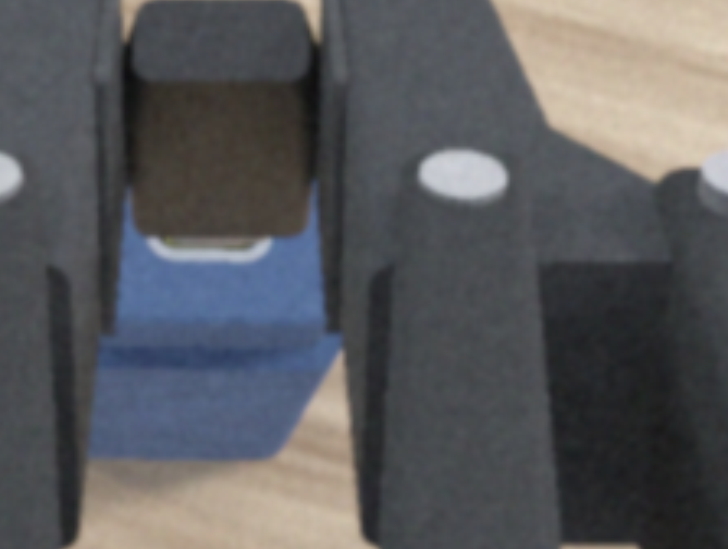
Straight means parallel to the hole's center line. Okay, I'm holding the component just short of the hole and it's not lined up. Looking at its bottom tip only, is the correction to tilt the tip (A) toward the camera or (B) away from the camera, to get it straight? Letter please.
B
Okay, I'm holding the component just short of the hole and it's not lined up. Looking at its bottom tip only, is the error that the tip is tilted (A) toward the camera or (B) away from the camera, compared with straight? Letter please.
A
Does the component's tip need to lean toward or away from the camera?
It needs to lean away from the camera.
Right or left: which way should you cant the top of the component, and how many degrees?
Right, 7 degrees
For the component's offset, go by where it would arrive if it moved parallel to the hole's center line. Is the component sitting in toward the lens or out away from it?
in
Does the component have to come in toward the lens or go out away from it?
out
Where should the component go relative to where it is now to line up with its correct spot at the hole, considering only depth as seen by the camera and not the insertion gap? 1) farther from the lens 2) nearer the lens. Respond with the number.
1
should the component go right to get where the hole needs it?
no
